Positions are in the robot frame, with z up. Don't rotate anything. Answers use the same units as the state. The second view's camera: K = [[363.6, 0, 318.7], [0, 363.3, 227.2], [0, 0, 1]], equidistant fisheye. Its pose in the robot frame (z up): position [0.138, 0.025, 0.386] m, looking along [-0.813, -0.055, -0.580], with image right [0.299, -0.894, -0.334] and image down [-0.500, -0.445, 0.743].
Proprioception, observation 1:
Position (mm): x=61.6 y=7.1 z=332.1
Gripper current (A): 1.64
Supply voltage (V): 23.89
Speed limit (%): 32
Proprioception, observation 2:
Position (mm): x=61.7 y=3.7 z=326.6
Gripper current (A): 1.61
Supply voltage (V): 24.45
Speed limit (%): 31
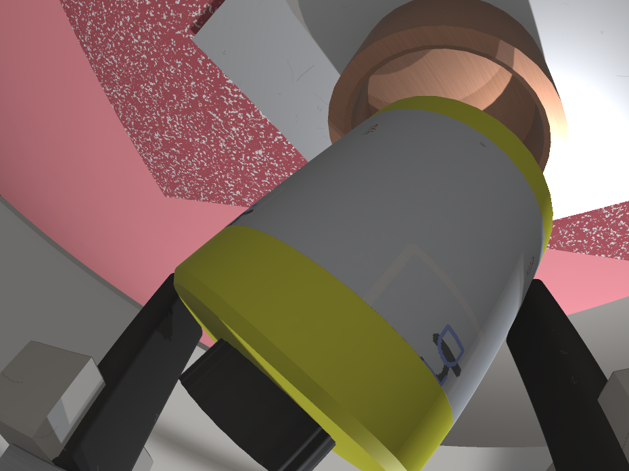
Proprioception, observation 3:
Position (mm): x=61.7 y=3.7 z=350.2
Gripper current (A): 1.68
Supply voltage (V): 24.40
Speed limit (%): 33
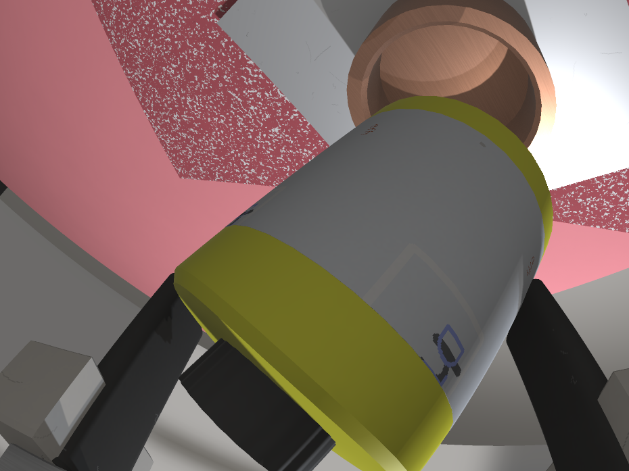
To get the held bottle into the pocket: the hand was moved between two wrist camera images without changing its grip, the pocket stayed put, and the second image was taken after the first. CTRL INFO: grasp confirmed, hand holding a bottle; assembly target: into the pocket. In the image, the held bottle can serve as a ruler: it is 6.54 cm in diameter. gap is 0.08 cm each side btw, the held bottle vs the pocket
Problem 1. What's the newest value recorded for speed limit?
33%

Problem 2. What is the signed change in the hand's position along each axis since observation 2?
x=0.0 y=0.0 z=23.6
